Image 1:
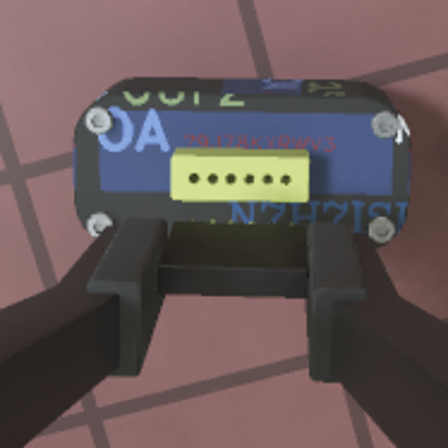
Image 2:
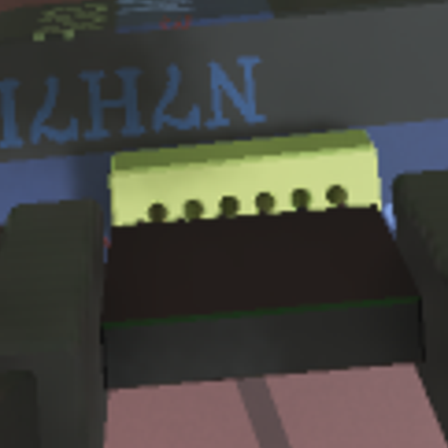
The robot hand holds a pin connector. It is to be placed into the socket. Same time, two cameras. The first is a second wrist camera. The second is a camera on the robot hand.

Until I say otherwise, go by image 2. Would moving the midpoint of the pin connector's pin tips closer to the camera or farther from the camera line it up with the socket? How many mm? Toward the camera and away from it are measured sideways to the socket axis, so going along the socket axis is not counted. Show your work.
Image 2: tip at (242, 218), socket at (246, 204)
Image 1: tip at (241, 224), socket at (240, 179)
Let g be the gap along the axis, d the offset away from image 2's camera, and s the offset to the right in image 2
s ≈ -0.6 mm
In image 2 it looks 1.1 mm out along the axis: 0.28 g + 0.96 d + 0.01 s = 1.1
In image 1 it looks 7.7 mm out along the axis: 0.25 g - 0.93 d + 0.25 s = 7.7
Solving: g = 17.1 mm, d = -3.8 mm
Answer: Farther, 3.8 mm
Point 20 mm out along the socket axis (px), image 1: (235, 209)
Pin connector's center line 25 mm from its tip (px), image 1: (234, 274)
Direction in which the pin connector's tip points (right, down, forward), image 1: [-0.02, -0.17, 0.99]
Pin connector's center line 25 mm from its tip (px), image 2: (260, 325)
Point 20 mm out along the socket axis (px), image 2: (259, 273)
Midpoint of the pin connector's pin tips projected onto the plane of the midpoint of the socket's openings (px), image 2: (233, 167)
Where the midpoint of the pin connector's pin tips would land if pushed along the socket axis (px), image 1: (245, 198)

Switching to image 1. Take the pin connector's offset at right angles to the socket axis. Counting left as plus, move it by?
1.5 mm

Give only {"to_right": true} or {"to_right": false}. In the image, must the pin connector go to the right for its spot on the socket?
{"to_right": false}
